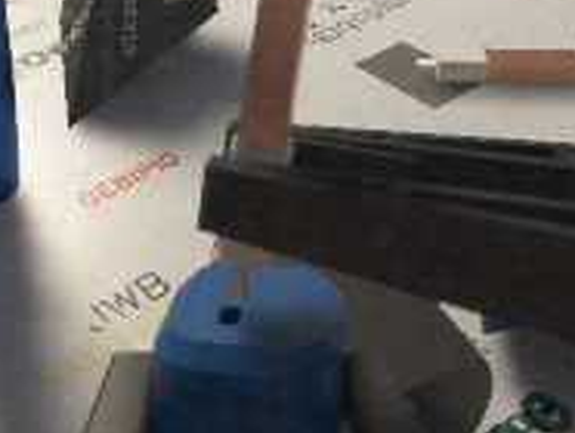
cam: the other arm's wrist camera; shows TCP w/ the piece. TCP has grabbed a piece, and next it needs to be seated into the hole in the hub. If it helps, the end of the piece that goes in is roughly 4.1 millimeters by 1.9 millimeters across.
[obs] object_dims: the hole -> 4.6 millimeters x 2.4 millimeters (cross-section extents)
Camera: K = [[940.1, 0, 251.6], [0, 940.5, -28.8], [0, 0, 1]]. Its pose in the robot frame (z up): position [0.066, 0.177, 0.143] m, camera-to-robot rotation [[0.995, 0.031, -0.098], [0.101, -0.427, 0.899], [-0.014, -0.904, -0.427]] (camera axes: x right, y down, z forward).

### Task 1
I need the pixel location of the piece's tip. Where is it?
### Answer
[239, 293]
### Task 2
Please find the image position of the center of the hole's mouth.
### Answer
[230, 315]
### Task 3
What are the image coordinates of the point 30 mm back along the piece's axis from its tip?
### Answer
[279, 42]
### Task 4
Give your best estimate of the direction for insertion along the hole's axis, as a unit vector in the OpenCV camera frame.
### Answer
[-0.02, 0.99, 0.10]
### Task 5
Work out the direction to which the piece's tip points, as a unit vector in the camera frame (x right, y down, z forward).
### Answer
[-0.16, 0.99, 0.02]
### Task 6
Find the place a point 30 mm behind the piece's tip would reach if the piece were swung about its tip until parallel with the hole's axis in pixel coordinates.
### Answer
[244, 41]
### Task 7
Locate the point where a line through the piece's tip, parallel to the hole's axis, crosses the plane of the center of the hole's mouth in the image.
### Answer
[238, 312]
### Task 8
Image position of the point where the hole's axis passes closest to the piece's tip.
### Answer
[230, 296]
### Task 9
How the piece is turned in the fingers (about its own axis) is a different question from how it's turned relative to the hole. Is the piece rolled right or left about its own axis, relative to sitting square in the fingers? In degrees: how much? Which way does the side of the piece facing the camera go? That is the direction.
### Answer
Can't tell exactly from this view: somewhere between 22° left and 20° right. I'd look again from closer, or from another side.
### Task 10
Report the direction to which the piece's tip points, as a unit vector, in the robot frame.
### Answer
[-0.13, -0.42, -0.90]
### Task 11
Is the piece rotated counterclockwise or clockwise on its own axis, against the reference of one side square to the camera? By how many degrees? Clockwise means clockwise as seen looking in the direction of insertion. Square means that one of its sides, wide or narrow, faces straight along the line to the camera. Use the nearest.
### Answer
Unclear from this view: somewhere between 15° clockwise and 27° counterclockwise. A closer look or another angle would help.
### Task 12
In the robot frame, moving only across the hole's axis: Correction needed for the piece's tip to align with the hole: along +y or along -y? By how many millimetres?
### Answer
-y, 0.8 mm
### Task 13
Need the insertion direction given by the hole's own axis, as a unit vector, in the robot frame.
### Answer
[0.00, -0.34, -0.94]
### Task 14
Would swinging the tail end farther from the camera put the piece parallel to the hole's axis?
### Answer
No
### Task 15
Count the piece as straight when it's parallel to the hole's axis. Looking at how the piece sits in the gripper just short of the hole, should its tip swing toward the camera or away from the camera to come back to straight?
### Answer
Its tip should swing 4° away from the camera.
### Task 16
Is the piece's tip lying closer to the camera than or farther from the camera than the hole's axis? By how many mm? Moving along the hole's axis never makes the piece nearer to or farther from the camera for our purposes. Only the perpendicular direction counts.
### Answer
Farther, 0.8 mm
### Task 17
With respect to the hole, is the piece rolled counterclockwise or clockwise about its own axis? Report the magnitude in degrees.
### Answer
Unclear from this view: probably between 12° clockwise and 30° counterclockwise. I'd look again from closer, or from another side.
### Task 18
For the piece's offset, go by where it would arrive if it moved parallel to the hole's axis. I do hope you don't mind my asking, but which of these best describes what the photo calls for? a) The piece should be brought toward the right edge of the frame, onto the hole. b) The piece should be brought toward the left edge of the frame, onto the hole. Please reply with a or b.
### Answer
b
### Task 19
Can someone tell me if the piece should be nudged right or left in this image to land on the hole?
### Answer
It should be nudged left.
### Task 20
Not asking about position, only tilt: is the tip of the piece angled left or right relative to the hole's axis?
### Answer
Left
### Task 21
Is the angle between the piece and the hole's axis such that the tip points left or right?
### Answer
Left
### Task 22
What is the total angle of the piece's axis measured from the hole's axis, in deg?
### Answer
9°
